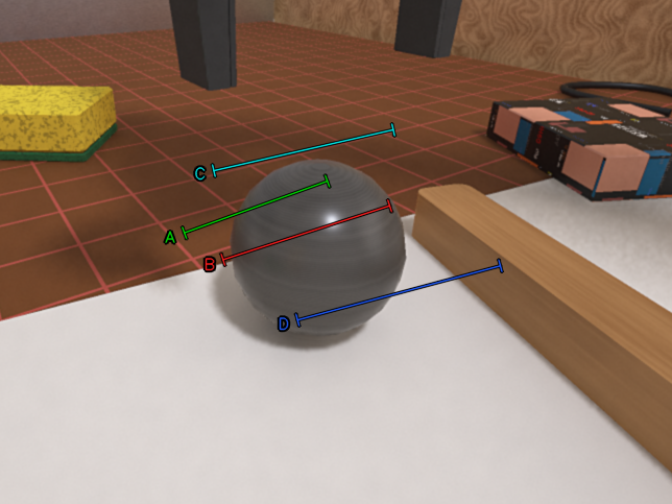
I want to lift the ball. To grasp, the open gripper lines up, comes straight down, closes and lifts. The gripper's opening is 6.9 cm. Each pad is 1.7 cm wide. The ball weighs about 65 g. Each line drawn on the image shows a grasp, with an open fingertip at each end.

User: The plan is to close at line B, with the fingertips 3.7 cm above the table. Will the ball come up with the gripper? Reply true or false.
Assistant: true
